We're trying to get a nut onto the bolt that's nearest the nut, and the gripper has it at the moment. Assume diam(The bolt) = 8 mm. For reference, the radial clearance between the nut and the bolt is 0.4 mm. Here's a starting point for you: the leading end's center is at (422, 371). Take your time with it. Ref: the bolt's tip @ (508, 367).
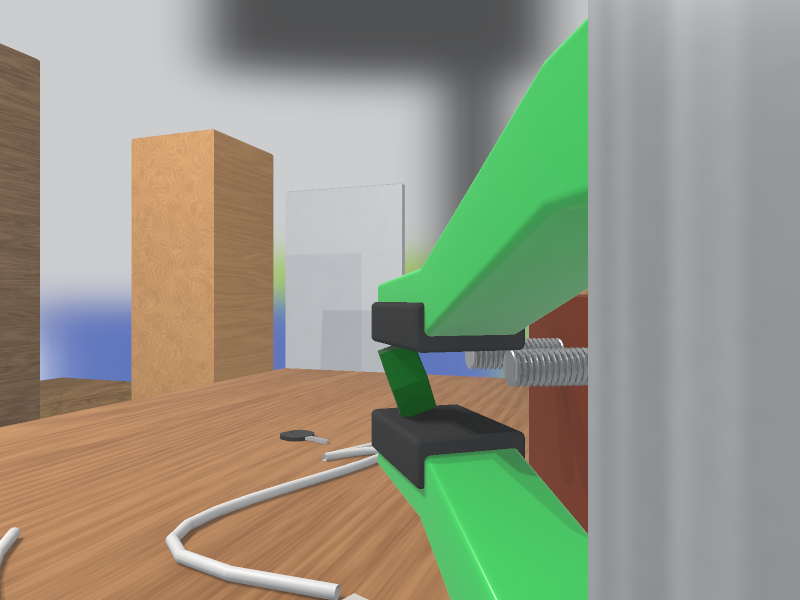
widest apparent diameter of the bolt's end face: 38 px
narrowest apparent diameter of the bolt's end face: 13 px
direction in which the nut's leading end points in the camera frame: [0.94, -0.34, 0.08]
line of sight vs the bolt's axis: 71°
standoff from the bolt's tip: 18.6 mm
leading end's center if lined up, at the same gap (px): (419, 369)
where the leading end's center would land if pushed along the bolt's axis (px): (515, 370)
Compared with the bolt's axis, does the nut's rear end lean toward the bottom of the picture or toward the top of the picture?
down
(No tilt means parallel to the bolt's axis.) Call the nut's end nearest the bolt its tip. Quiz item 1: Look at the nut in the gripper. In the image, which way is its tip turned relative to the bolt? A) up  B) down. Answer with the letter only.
A
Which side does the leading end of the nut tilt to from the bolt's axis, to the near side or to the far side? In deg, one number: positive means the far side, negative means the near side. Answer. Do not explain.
-7
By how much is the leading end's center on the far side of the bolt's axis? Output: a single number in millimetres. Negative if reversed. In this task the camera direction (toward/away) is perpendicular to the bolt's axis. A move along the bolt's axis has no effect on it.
-3.9
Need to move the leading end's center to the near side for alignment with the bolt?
no
